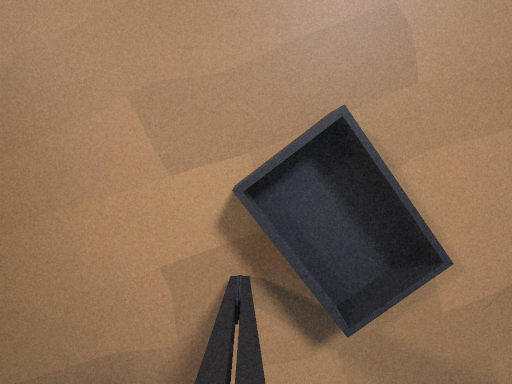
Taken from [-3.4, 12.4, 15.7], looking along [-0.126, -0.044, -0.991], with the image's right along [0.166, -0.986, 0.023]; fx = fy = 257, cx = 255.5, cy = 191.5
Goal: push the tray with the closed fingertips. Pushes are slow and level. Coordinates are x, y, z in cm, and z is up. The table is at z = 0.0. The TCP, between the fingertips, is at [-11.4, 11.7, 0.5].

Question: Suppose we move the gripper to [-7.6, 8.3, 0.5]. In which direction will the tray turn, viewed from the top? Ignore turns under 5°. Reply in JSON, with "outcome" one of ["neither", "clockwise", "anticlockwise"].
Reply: {"outcome": "neither"}
